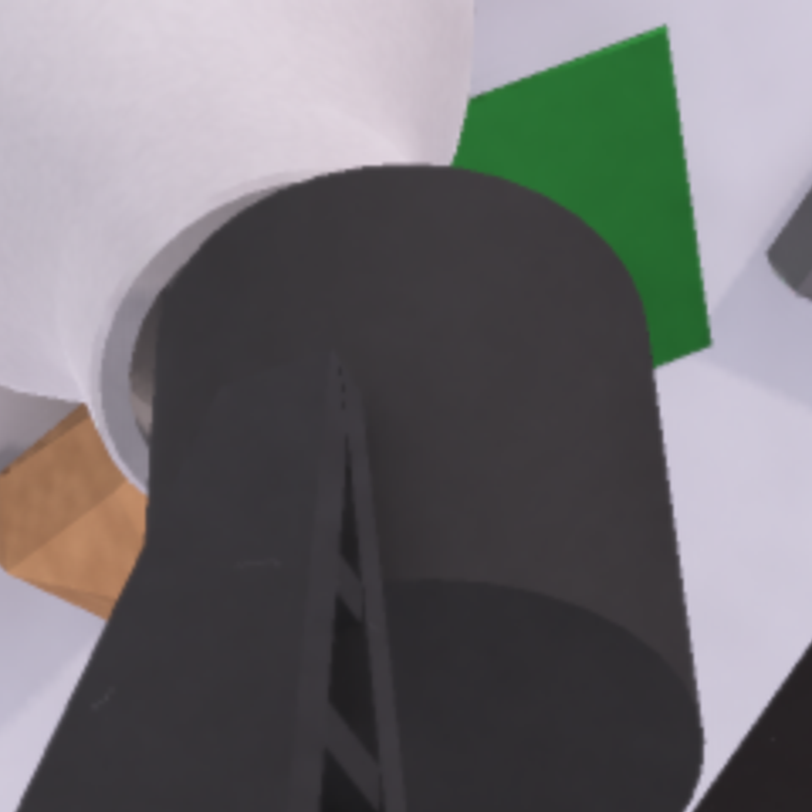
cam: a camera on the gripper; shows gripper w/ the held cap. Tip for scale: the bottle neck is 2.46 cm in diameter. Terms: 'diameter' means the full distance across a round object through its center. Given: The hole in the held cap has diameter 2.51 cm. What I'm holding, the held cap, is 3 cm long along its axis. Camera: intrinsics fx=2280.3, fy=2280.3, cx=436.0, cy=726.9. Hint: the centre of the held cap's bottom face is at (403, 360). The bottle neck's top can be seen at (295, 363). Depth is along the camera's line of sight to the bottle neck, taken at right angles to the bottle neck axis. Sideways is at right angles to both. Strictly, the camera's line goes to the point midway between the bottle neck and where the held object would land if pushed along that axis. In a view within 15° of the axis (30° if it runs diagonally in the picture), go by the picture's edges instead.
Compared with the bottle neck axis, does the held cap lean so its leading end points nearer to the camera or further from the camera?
Nearer
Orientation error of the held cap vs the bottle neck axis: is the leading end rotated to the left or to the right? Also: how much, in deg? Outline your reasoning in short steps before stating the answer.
Leading end at (403, 360)
20 mm back along its center line: (412, 622)
If it were straight, that would be at (529, 560)
The difference has a component of 132.5 px to the left
At about 19.32 px/mm, that's 132.5 / 19.32 = 6.9 mm
Its rear end leans asin(6.9 / 20) = 20° that way, so its leading end points to the right
So: 20 degrees right
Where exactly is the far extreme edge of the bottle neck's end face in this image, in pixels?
(377, 494)
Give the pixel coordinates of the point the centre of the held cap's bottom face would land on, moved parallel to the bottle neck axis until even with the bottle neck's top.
(376, 318)
